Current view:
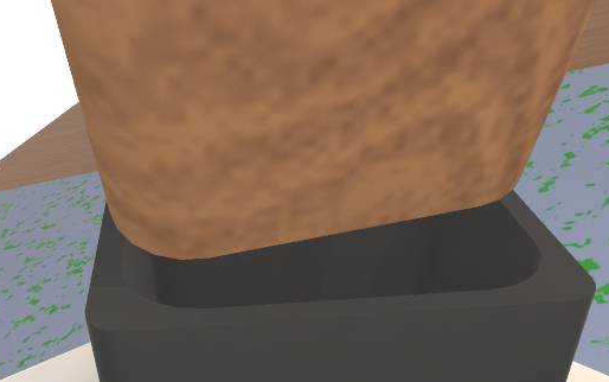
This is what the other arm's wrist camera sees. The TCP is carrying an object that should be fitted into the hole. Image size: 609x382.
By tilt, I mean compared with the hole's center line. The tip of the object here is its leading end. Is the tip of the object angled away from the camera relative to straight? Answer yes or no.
yes

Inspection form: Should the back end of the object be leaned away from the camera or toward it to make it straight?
The back end should be leaned 21° away from the camera.

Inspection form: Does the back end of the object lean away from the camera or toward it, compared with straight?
The back end leans 21° toward the camera.

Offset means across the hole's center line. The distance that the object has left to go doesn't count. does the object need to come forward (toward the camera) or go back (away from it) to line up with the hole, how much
forward, 1.0 mm

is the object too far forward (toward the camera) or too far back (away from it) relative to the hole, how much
too far back, 1.0 mm

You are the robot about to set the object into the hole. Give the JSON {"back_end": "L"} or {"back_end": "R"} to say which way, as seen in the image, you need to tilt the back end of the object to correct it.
{"back_end": "L"}

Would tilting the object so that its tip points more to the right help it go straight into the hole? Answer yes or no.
yes

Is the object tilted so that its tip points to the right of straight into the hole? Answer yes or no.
no

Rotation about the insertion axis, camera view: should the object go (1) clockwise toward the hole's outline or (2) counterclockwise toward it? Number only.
1

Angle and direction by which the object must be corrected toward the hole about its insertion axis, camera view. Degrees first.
9° clockwise

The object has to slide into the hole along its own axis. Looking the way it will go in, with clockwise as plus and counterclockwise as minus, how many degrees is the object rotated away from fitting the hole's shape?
-9°

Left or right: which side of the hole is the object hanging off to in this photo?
left
